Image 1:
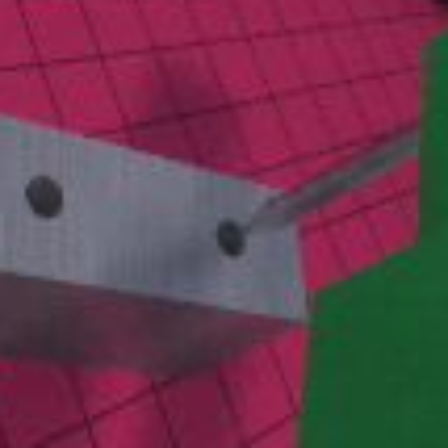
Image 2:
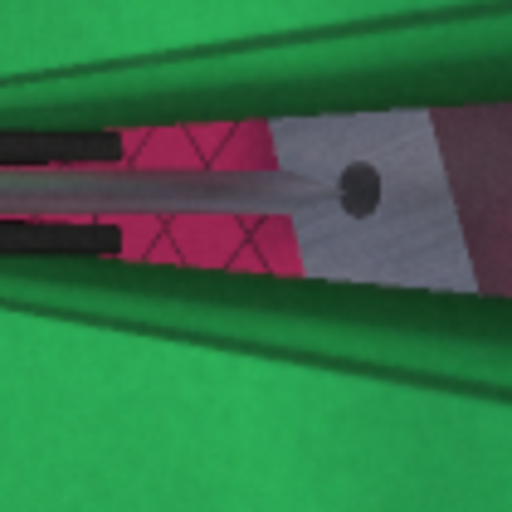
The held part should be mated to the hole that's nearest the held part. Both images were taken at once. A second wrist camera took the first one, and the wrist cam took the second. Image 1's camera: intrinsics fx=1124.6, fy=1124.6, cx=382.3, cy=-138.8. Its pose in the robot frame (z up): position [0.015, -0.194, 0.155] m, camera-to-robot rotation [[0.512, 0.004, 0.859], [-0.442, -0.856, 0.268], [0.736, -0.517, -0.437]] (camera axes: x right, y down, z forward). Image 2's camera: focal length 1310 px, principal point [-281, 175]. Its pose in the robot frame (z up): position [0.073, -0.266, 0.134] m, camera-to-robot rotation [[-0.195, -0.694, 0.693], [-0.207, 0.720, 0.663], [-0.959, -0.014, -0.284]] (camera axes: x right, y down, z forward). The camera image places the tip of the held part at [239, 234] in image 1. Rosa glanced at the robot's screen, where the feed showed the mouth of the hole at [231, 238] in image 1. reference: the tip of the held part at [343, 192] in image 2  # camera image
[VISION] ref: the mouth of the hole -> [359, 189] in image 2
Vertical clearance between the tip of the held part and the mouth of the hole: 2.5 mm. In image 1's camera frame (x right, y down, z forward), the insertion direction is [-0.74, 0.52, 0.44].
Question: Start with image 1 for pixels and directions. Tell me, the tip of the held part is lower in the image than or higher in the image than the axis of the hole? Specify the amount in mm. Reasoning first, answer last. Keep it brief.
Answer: Leading end at [239, 234], hole at [231, 238]
Gap along the axis ≈ 2.5 mm
Pushed straight in, it lands at [229, 240]
Its miss has a component of 0.6 px toward the bottom of the picture
Scale that way ≈ 6.49 px/mm
Offset = 0.6 / 6.49 = 0.1 mm
Final answer: lower, 0.1 mm
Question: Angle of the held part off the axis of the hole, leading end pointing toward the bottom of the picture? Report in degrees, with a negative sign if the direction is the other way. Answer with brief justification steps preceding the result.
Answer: Leading end at [239, 234]
30 mm back along its center line: [379, 157]
If it were straight, that would be at [380, 157]
The difference has a component of 0.9 px toward the top of the picture
At about 7.05 px/mm, that's 0.9 / 7.05 = 0.1 mm
Its rear end leans asin(0.1 / 30) = 0° that way
Final answer: 0
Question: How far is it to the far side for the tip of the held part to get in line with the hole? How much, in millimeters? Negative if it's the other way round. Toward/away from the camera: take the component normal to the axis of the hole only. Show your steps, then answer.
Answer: Image 1: leading end at [239, 234], hole at [231, 238]
Image 2: leading end at [343, 192], hole at [359, 189]
Let g be the gap along the axis, d the offset away from image 1's camera, and s the offset downward in image 1
s ≈ 0.1 mm
In image 1 it looks 1.5 mm out along the axis: 0.75 g + 0.67 d = 1.5
In image 2 it looks 0.3 mm across the axis (down is positive): -0.66 d - 0.75 s = 0.3
Solving: g = 2.5 mm, d = -0.6 mm
Final answer: 0.6
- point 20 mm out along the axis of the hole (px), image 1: [320, 189]
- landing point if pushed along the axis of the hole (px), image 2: [363, 193]
